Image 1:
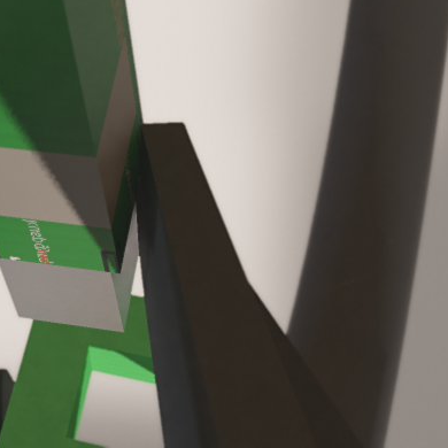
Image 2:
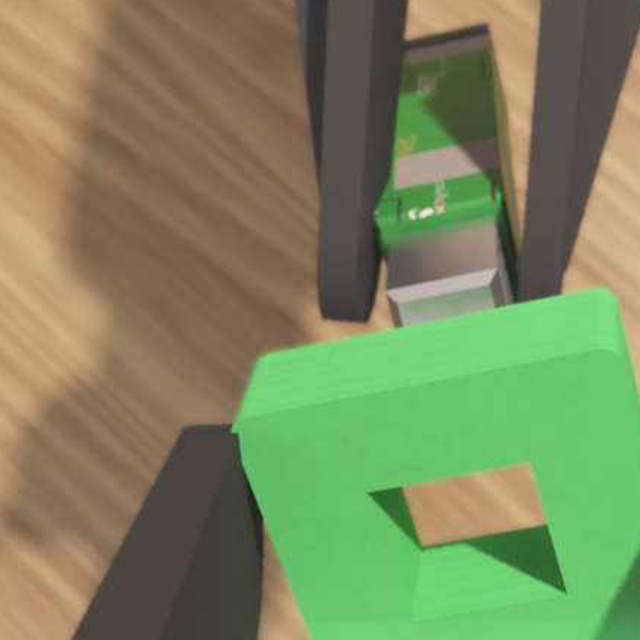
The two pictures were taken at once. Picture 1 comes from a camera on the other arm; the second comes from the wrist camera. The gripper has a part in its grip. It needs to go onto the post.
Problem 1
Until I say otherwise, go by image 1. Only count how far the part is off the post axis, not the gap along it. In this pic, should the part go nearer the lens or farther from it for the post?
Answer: Farther
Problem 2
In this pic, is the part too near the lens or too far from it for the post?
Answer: Too near
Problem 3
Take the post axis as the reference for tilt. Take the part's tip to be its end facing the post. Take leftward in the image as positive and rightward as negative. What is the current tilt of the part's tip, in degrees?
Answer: -3°
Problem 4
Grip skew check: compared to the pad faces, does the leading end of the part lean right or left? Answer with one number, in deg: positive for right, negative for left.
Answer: 4
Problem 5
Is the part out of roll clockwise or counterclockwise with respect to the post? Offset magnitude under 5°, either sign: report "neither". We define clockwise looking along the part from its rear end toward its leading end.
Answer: neither
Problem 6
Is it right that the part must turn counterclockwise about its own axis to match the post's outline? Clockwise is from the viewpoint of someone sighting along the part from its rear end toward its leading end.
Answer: no
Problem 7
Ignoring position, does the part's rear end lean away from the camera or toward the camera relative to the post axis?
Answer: away
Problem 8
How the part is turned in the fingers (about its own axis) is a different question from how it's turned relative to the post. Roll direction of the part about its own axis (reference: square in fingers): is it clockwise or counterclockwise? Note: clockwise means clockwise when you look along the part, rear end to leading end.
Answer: counterclockwise
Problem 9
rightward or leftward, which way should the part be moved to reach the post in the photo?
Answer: leftward
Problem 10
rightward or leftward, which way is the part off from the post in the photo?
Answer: rightward
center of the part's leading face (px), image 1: (124, 400)
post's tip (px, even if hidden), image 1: (82, 280)
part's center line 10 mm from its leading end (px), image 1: (126, 424)
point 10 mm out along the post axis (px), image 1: (93, 319)
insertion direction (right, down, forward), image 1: [-0.14, -0.65, -0.75]
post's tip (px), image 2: (453, 335)
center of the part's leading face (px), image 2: (475, 472)
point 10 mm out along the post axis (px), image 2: (453, 379)
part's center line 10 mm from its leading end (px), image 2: (468, 543)
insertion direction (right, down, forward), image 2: [-0.04, -0.41, 0.91]
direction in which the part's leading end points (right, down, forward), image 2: [0.03, -0.45, 0.89]
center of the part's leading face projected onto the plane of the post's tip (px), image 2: (470, 318)
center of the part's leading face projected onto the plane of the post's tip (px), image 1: (98, 295)
